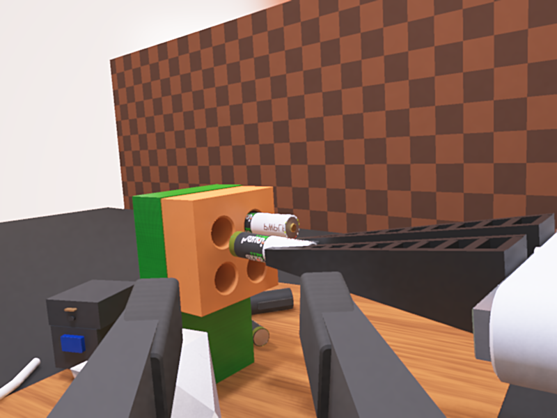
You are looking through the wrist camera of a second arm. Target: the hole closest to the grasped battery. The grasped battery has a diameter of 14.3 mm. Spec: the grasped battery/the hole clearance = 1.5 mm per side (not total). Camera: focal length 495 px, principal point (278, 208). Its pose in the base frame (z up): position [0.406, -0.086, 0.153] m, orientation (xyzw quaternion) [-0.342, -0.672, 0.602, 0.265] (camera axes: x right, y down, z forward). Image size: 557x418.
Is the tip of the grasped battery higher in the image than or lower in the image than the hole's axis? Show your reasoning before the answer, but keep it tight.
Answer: Tip at (237, 243), hole at (223, 232)
Gap along the axis ≈ 10.7 mm
Pushed straight in, it lands at (223, 242)
Its miss has a component of 9.8 px toward the bottom of the picture
Scale that way ≈ 1.76 px/mm
Offset = 9.8 / 1.76 = 5.6 mm
Answer: lower
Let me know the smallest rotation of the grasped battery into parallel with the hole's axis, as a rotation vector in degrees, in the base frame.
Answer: [3, 0, -1]
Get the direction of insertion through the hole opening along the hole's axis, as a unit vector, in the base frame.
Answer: [0.00, -1.00, 0.00]
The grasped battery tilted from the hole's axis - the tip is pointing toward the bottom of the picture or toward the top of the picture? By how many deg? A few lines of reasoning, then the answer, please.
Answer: Tip at (237, 243)
10 mm back along its center line: (250, 246)
If it were straight, that would be at (250, 245)
The difference has a component of 0.7 px toward the bottom of the picture
At about 1.85 px/mm, that's 0.7 / 1.85 = 0.4 mm
Its rear end leans asin(0.4 / 10) = 2° that way, so its tip points toward the top of the picture
Answer: up, 2 degrees
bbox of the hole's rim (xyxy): [212, 217, 233, 247]
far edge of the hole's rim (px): (233, 233)
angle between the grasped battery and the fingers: 5 degrees
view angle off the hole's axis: 45 degrees
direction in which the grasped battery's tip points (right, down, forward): [-0.79, -0.08, 0.61]
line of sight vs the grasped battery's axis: 49 degrees
